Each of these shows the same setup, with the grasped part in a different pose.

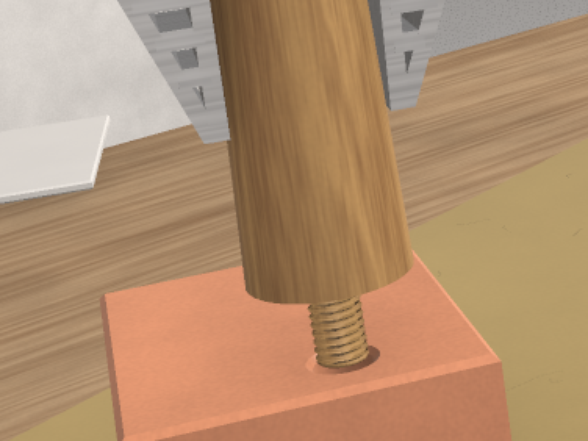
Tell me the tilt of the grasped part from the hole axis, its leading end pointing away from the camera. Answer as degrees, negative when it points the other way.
0
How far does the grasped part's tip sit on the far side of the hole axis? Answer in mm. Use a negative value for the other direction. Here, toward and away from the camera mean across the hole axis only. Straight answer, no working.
0.0
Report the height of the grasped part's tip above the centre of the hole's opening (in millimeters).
0.1 mm

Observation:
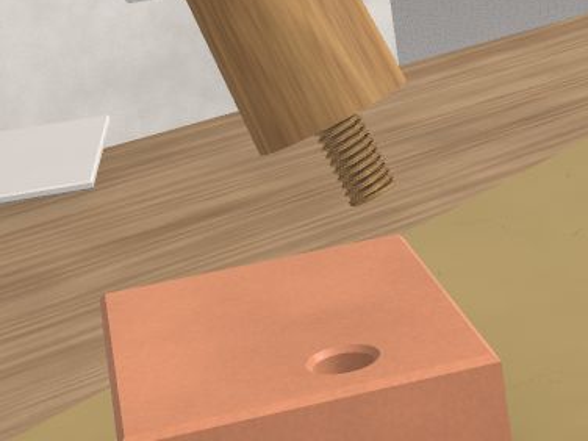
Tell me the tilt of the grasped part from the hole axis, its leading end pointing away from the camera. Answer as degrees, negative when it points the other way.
-8
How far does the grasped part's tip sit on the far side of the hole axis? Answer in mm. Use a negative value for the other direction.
11.0
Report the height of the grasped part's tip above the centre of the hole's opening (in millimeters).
20.7 mm

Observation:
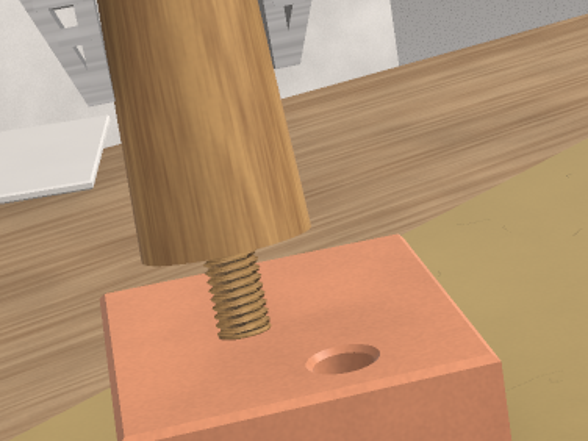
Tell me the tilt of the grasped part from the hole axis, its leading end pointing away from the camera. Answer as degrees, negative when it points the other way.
-9
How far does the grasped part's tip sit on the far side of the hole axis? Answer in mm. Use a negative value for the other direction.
0.0
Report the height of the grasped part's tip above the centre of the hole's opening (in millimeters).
6.7 mm

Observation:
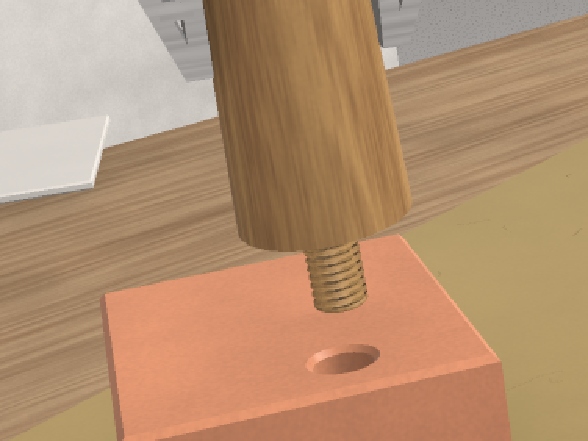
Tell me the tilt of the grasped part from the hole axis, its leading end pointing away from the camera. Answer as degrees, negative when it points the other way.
4
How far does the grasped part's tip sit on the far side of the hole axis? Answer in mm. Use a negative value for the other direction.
-6.0
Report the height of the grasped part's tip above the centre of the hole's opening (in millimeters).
10.9 mm
